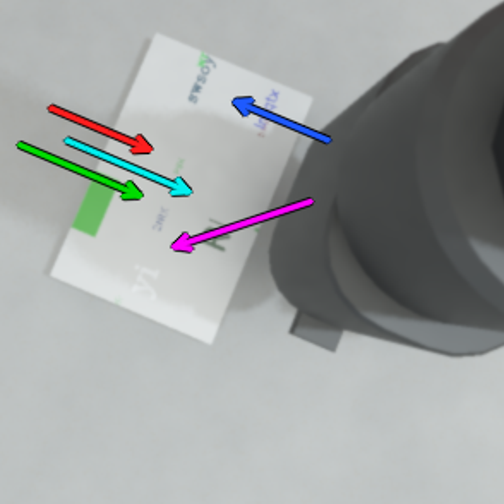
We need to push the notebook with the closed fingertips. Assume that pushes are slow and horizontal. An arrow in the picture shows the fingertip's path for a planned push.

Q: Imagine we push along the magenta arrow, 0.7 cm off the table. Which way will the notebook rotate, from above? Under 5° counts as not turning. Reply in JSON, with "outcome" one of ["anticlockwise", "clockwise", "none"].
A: {"outcome": "clockwise"}
